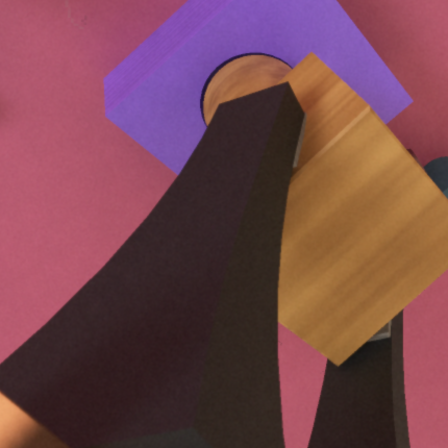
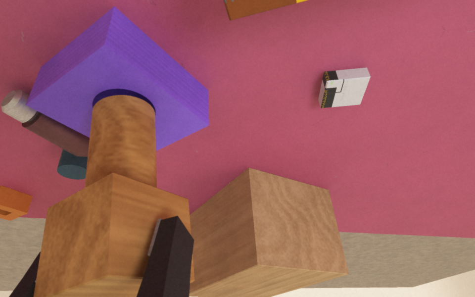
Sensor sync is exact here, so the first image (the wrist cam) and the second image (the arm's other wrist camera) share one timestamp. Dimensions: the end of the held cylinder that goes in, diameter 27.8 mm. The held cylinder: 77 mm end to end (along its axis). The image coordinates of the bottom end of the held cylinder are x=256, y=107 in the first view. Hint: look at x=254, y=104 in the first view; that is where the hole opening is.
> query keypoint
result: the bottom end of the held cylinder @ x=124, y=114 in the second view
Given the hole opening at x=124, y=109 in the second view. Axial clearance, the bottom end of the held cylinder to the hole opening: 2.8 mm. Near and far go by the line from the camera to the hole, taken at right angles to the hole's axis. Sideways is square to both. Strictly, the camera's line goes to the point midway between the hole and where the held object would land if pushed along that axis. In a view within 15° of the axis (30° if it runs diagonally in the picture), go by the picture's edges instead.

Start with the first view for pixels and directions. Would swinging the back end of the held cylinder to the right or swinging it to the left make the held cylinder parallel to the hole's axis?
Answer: left
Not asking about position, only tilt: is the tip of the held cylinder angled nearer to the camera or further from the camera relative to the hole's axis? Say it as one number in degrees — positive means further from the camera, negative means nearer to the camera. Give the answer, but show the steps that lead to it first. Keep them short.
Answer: Tip at x=256, y=107
50 mm back along its center line: x=309, y=186
If it were straight, that would be at x=300, y=207
The difference has a component of 14.7 px nearer to the camera
At about 3.95 px/mm, that's 14.7 / 3.95 = 3.7 mm
Its back end leans asin(3.7 / 50) = 4° that way, so its tip points further from the camera
Answer: 4
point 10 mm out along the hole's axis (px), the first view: x=261, y=120
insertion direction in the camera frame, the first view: [-0.33, -0.59, 0.74]
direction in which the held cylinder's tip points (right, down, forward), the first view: [-0.37, -0.51, 0.78]
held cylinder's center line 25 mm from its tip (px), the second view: x=123, y=161
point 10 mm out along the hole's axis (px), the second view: x=121, y=126
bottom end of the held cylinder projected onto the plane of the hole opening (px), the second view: x=125, y=110
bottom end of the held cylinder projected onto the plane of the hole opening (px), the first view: x=254, y=103
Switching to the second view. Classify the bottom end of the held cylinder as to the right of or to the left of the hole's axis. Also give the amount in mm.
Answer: right, 0.3 mm
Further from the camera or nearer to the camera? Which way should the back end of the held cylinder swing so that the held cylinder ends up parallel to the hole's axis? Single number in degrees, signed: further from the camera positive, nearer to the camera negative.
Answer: -1
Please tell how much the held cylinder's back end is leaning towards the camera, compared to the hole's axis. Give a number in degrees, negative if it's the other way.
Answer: -1
